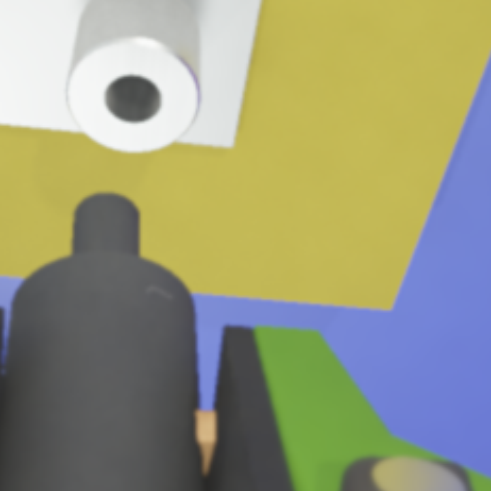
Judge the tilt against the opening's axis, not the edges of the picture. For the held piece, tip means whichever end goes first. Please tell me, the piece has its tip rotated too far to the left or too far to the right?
Too far to the left.
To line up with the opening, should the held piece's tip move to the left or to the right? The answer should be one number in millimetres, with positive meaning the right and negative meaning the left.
1.4
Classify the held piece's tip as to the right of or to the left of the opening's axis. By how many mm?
1.4 mm left
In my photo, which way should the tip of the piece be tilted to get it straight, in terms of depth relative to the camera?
Away from the camera
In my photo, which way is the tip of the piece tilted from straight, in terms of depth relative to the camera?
Toward the camera
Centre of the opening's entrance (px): (133, 99)
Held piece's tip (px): (107, 214)
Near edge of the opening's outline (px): (135, 74)
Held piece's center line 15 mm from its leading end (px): (103, 342)
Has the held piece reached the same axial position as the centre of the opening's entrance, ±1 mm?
No
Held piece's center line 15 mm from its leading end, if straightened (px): (94, 332)
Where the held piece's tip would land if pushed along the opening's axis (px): (120, 97)
